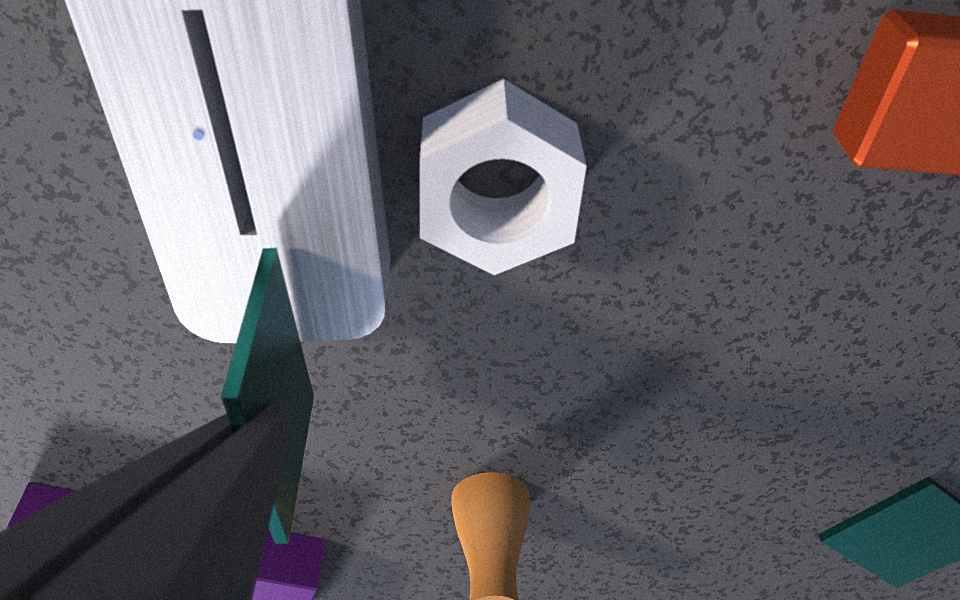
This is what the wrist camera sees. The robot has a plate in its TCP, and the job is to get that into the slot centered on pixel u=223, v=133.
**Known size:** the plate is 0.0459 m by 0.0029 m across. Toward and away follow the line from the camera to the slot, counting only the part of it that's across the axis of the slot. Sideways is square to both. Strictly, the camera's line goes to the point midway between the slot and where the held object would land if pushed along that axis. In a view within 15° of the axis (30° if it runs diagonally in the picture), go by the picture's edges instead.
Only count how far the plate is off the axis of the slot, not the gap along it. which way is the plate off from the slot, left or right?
right
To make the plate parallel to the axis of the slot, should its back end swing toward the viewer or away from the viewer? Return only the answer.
Toward
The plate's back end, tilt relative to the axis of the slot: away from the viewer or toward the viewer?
Away
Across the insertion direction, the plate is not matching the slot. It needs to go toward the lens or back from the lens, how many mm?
Toward the lens, 41.3 mm.
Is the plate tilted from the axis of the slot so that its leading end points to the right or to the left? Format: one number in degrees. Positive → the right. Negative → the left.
-0.7
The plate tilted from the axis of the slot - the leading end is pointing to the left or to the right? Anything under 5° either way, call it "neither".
neither
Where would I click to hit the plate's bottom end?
(290, 327)
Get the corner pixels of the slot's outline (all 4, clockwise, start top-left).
(181, 9), (202, 9), (257, 235), (240, 235)
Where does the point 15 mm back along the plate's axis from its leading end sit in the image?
(279, 378)
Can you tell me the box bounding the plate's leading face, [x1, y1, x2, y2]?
[262, 246, 314, 396]
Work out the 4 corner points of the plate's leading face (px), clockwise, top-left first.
(262, 247), (277, 246), (314, 395), (302, 396)
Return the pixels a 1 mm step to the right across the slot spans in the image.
5.7
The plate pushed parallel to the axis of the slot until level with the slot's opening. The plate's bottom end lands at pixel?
(292, 322)
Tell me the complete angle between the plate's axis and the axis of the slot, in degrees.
1.8
